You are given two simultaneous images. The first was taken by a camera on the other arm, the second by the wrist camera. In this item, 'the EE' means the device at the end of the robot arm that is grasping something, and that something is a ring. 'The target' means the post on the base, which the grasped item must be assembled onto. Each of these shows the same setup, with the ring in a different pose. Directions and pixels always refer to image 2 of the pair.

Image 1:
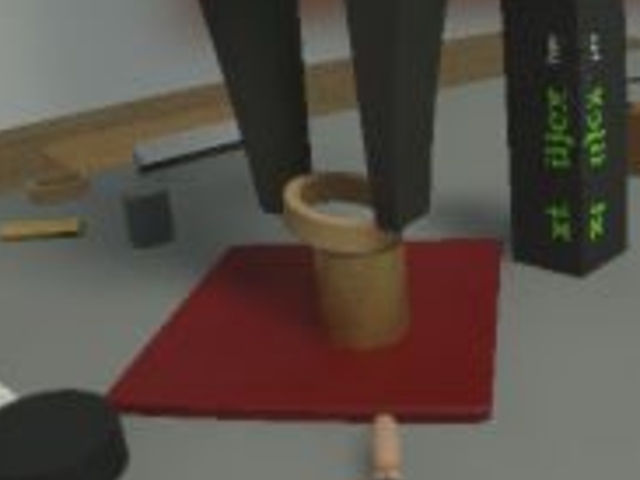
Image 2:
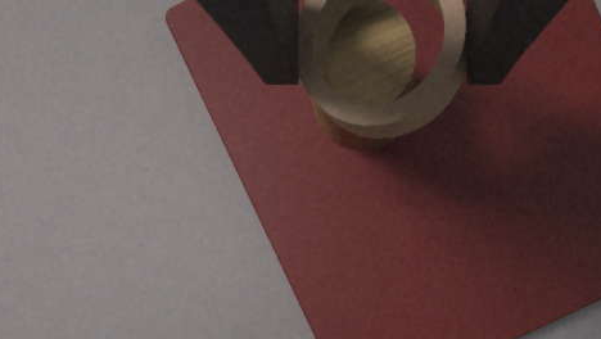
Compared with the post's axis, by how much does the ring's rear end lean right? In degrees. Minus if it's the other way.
-14.2
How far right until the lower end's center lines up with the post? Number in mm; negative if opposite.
-6.0
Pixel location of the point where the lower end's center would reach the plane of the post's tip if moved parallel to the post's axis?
(386, 64)

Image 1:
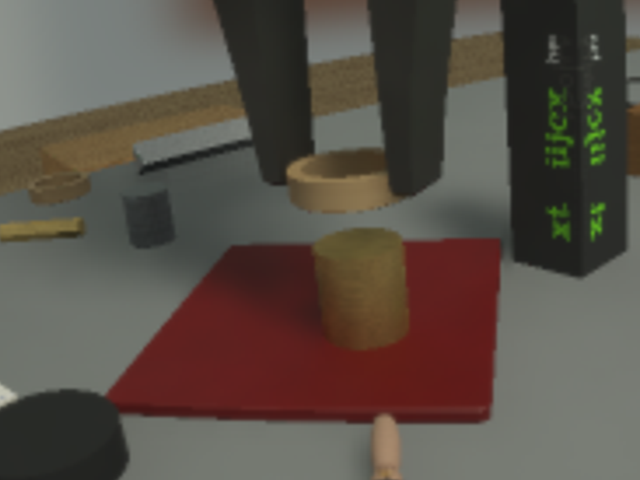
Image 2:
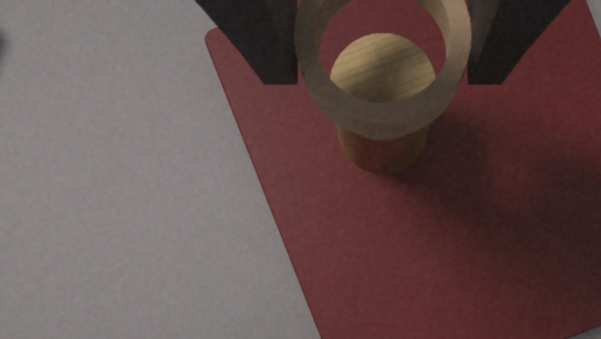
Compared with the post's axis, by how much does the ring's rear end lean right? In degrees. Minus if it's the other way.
0.0
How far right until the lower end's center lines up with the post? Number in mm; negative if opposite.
0.0
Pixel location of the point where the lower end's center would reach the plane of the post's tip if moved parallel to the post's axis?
(382, 86)

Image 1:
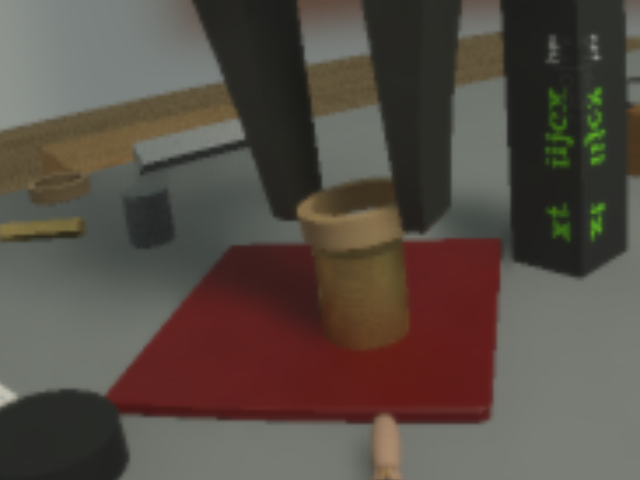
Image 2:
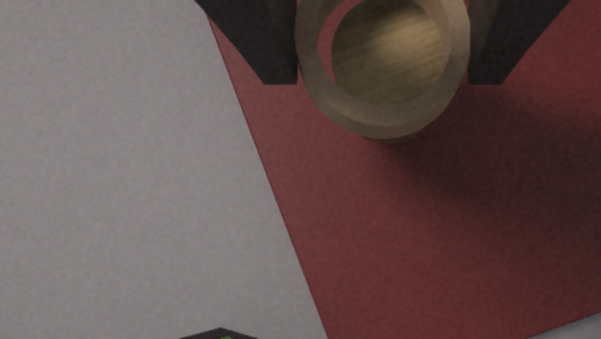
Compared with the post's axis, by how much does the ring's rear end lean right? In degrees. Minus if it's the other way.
+4.6
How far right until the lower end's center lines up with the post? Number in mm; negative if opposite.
+1.7
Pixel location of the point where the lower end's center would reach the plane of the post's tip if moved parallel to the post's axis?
(381, 63)

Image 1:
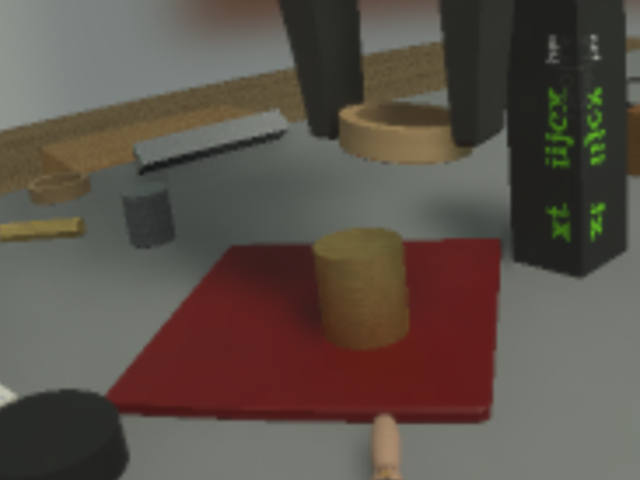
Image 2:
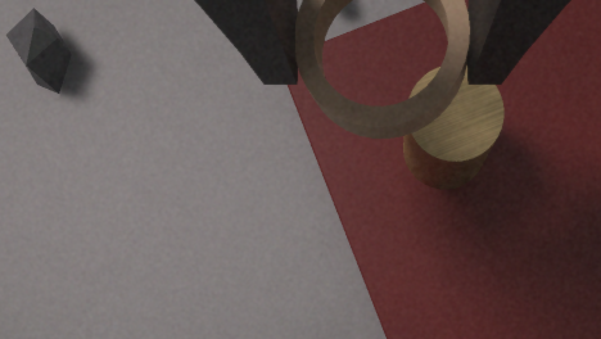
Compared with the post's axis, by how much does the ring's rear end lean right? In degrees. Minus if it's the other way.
-5.6
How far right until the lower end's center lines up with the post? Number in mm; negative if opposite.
+17.9
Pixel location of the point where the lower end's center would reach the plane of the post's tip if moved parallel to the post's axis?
(384, 110)
